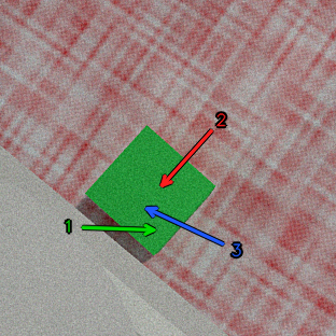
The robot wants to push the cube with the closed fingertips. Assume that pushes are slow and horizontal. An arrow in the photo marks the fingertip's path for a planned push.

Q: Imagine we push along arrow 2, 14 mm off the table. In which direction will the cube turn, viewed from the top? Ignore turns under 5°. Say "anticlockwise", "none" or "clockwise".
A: none
